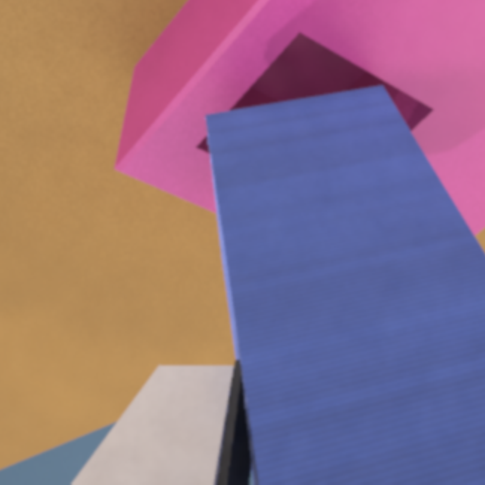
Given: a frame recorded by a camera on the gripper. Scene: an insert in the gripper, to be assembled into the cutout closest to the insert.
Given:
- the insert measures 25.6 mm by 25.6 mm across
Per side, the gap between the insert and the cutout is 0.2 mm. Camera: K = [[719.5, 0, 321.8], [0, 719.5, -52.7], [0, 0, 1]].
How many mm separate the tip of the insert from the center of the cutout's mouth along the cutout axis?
4.8 mm
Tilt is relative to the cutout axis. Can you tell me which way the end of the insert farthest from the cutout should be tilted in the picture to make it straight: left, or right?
Left
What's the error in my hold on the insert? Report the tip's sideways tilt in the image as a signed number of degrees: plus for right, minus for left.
-8°
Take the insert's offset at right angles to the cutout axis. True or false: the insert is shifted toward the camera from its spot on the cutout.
False
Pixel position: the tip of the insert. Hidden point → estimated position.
(299, 169)
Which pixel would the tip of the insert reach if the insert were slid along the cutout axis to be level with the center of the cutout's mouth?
(297, 146)
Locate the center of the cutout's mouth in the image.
(315, 128)
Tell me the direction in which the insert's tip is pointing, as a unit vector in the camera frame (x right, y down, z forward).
[-0.23, -0.32, 0.92]
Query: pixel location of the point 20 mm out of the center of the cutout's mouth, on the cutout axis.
(329, 238)
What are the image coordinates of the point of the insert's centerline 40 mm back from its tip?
(380, 417)
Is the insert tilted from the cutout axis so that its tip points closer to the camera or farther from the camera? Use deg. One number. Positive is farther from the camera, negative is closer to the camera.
10
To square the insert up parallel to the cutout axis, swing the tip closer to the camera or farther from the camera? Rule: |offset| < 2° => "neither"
closer
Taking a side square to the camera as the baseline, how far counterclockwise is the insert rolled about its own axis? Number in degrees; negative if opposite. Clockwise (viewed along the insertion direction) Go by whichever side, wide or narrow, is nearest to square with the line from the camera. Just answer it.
-12
